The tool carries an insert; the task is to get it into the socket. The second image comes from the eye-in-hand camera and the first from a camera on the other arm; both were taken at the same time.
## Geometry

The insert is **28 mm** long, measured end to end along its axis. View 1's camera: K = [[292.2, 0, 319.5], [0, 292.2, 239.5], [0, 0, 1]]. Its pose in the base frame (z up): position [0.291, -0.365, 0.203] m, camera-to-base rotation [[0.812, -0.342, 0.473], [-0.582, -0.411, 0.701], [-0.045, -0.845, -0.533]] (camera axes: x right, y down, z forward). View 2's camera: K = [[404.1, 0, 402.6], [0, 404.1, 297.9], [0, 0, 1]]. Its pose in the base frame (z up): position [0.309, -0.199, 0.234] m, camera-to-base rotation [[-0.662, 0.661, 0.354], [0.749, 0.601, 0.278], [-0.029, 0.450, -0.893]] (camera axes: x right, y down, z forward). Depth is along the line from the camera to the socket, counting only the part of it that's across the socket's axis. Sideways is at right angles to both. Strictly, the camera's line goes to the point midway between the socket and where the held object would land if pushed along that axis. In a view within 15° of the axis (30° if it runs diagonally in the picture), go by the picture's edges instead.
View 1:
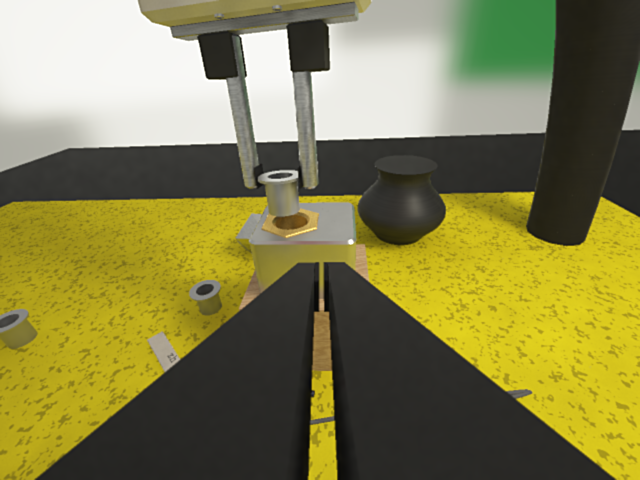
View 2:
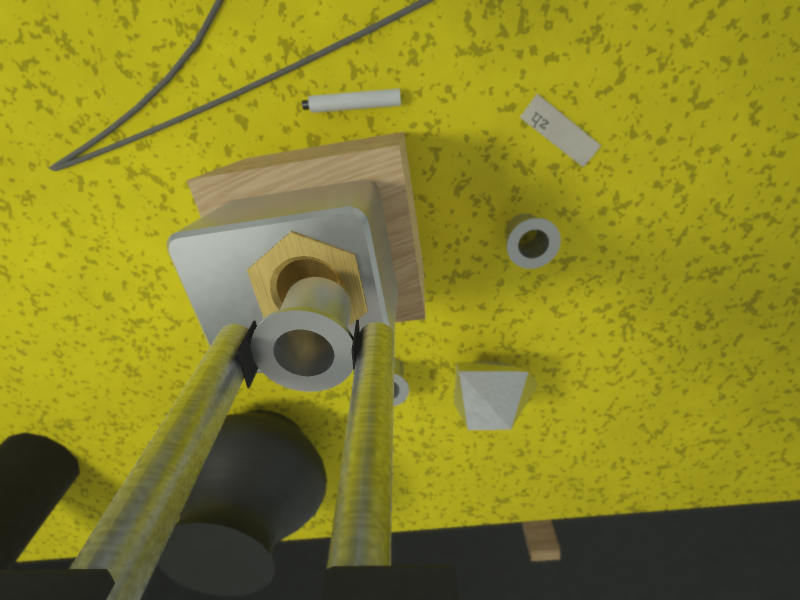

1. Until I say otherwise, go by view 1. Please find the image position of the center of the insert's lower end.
(284, 210)
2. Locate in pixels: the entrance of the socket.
(291, 220)
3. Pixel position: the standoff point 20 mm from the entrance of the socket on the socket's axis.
(288, 196)
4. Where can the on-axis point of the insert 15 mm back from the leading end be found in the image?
(282, 192)
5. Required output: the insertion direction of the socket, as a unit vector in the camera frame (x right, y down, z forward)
[0.05, 0.85, 0.53]
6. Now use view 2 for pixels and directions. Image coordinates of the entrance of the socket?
(308, 292)
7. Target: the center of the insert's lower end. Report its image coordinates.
(318, 305)
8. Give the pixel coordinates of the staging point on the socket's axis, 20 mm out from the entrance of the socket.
(294, 317)
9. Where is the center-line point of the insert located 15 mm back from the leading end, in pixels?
(311, 329)
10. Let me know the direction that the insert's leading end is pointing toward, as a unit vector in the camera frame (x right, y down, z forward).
[-0.01, -0.53, 0.85]
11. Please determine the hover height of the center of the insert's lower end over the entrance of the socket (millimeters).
7
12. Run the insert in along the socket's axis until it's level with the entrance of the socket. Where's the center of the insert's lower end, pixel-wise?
(322, 297)
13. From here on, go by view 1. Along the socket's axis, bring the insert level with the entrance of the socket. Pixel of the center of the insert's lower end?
(285, 218)
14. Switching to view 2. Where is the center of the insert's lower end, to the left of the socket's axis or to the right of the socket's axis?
Right
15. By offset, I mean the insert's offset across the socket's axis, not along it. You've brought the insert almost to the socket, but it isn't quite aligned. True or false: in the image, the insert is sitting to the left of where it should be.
False
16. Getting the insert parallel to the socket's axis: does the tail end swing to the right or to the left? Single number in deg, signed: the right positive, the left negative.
-4
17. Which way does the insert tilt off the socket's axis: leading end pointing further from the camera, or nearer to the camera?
Nearer
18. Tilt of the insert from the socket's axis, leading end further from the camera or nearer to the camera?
Nearer
